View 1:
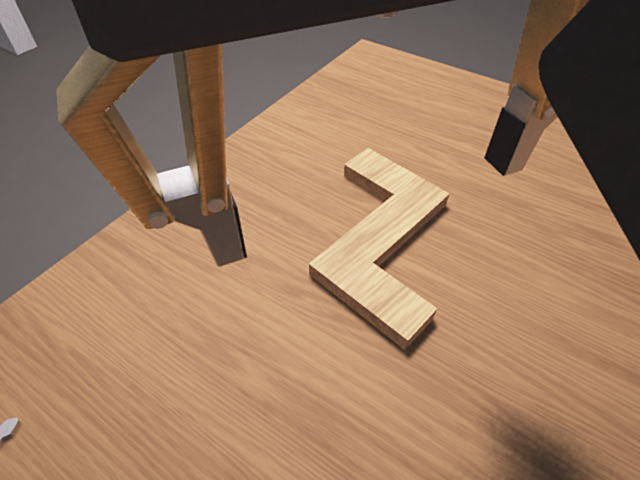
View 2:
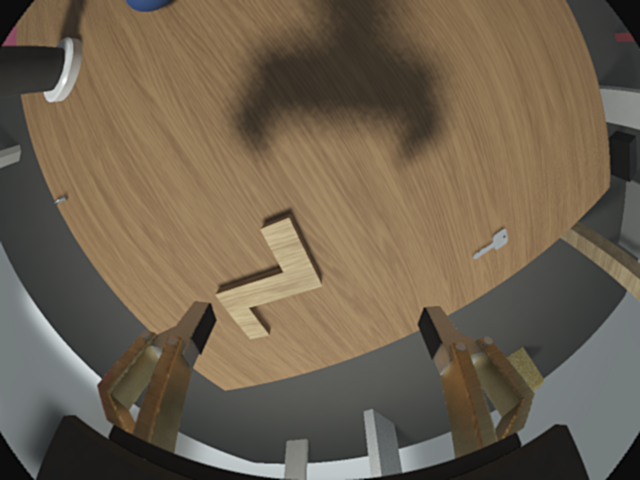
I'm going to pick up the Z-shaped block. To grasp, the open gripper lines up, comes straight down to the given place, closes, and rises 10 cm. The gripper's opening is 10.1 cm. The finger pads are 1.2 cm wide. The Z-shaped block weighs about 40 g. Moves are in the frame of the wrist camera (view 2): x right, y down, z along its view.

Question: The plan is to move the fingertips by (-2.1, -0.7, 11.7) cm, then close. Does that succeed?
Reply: Yes
